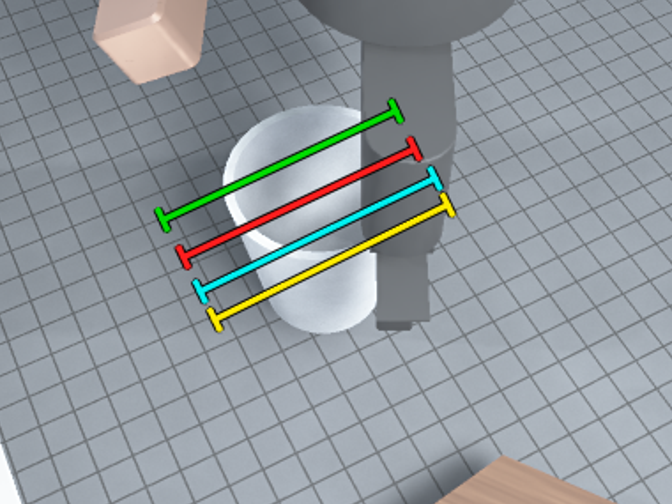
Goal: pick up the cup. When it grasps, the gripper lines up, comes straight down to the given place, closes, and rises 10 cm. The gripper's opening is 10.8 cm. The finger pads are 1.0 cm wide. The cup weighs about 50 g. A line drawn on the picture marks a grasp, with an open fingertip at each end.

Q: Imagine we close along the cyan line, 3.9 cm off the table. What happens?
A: It's held firmly, and lifts cleanly.
